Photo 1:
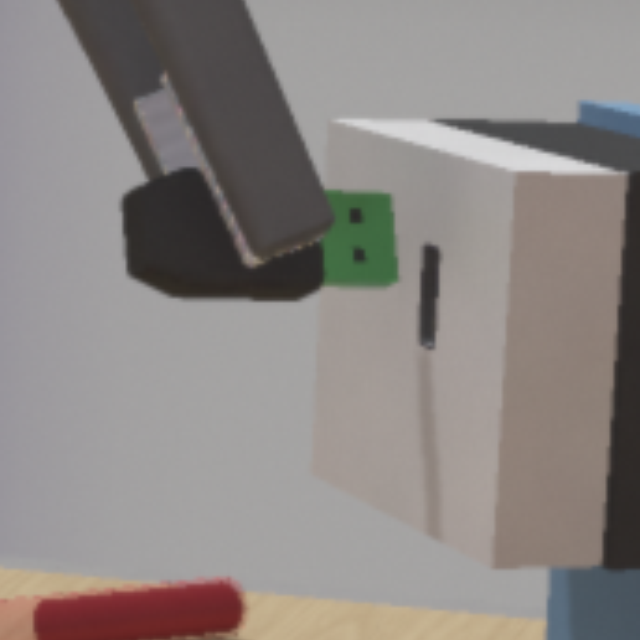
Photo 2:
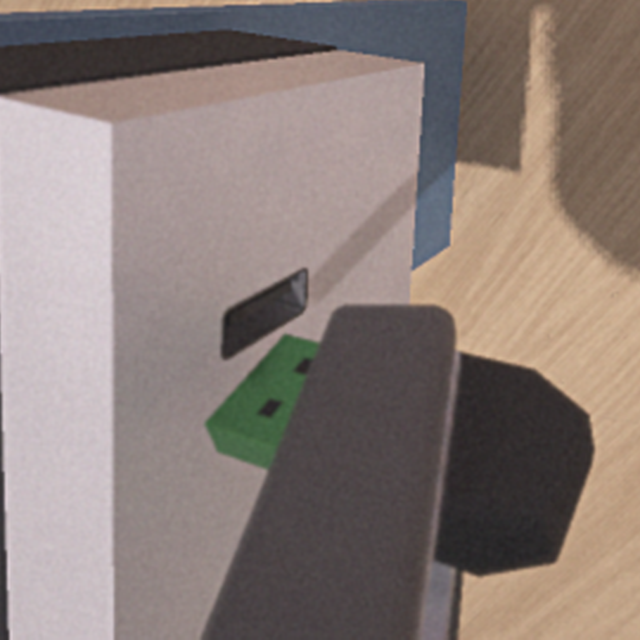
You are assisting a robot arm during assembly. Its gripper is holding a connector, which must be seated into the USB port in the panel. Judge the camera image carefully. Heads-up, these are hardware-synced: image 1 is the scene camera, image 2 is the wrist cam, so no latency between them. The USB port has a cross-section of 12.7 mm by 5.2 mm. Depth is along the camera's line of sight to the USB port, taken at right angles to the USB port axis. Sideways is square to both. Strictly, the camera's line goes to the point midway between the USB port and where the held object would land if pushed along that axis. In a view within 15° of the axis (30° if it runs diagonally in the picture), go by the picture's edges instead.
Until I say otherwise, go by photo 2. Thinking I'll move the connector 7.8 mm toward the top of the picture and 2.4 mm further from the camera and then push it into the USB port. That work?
Not yet. Swing the connector's tail end 3 degrees toward the bottom of the picture and 4 degrees further from the camera, pivoting on its tip. Turn it 20 degrees clockwise, as seen from its tail end. Then make that move, and slide it straight in.
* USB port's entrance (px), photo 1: [429, 296]
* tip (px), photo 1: [388, 240]
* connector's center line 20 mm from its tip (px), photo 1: [250, 235]
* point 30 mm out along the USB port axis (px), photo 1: [212, 294]
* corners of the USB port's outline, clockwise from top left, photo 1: [424, 245], [439, 250], [434, 347], [419, 341]
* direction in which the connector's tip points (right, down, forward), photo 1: [0.85, -0.03, 0.53]
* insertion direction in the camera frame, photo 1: [0.90, -0.04, 0.44]
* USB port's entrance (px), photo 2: [267, 311]
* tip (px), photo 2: [252, 389]
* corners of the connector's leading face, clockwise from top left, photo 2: [284, 331], [295, 361], [216, 453], [201, 422]
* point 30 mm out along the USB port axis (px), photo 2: [503, 388]
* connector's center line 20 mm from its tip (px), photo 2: [412, 437]
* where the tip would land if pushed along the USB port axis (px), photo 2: [221, 377]
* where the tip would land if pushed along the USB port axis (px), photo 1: [418, 241]
